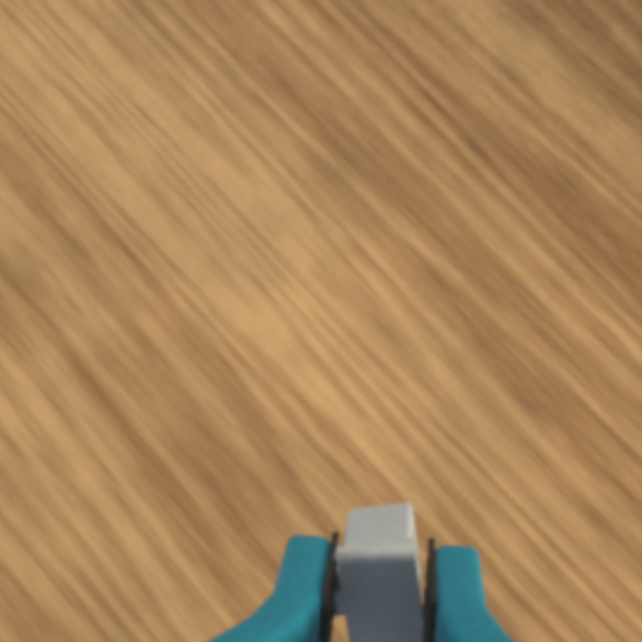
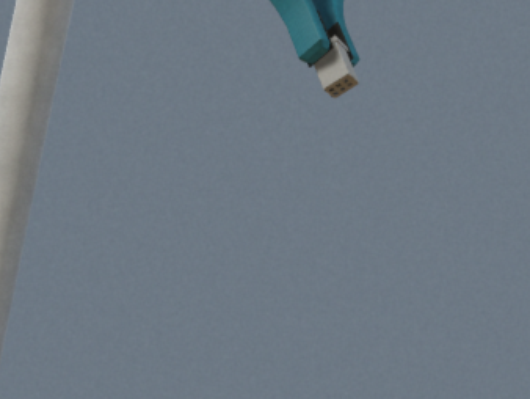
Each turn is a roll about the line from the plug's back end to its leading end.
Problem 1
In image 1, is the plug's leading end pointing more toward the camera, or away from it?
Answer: Away
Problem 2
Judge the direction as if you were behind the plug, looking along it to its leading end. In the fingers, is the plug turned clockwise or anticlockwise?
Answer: Anticlockwise
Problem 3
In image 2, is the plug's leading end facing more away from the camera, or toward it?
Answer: Toward
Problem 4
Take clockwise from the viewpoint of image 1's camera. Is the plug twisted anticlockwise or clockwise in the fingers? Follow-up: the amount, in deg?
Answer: 12° anticlockwise
